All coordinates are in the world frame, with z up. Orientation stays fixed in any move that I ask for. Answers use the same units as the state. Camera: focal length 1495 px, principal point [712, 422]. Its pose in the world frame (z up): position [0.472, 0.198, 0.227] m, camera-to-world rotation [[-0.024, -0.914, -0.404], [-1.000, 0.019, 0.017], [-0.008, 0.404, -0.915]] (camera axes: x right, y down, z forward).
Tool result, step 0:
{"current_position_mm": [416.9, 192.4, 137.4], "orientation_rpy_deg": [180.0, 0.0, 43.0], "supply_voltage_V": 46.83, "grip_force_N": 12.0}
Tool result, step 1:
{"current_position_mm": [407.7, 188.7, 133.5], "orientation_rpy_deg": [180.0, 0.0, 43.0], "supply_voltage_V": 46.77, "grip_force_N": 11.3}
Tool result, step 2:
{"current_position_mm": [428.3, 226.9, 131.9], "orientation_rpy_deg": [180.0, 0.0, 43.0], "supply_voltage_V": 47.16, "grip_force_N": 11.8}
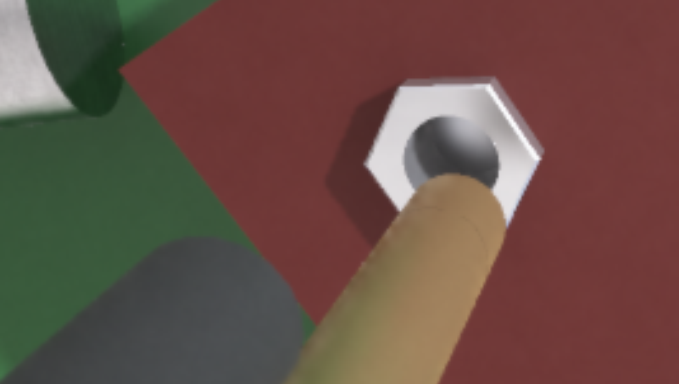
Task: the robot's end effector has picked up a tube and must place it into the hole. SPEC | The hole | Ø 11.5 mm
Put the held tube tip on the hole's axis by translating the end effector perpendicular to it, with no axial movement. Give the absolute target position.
[428.4, 231.6, 131.9]
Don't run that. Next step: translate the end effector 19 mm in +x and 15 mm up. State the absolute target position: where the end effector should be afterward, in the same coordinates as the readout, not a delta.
[447.3, 226.9, 146.9]
